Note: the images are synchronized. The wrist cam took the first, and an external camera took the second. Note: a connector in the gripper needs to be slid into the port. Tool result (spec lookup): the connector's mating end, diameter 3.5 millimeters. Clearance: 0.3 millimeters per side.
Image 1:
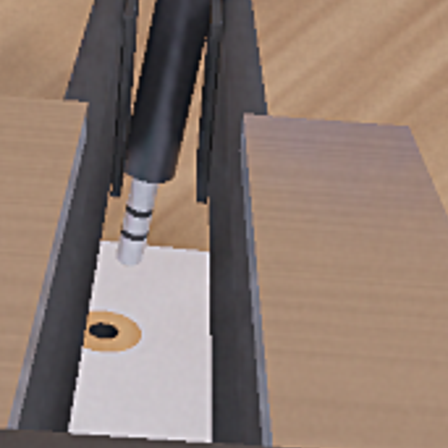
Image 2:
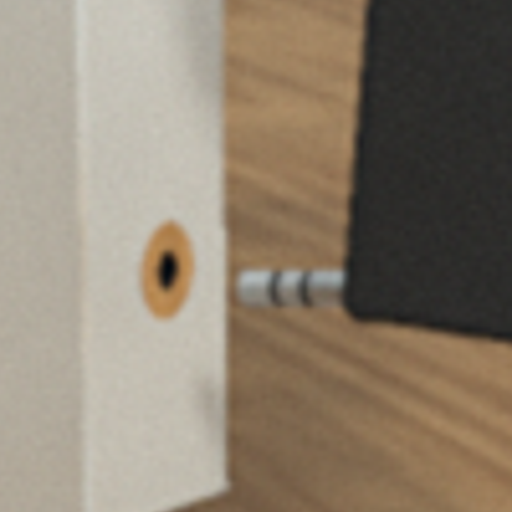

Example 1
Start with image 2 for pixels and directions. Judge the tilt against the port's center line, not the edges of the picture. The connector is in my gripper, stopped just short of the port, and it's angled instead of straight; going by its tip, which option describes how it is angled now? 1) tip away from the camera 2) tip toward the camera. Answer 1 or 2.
1
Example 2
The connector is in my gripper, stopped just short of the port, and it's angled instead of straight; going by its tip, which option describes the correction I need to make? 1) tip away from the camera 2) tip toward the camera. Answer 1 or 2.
2
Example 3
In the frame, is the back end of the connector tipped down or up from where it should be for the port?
up
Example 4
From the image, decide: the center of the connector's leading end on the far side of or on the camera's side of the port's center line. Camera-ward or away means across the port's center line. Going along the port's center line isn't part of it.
camera's side
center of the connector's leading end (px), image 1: (128,260)
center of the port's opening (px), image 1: (103,331)
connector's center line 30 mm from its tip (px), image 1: (172,57)
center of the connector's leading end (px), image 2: (243,288)
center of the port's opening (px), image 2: (167,270)
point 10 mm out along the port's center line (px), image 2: (252,278)
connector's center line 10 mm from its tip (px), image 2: (328,288)
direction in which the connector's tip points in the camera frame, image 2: [-0.75, -0.01, 0.66]
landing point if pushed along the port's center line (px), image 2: (156,281)
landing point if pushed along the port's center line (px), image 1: (119,329)
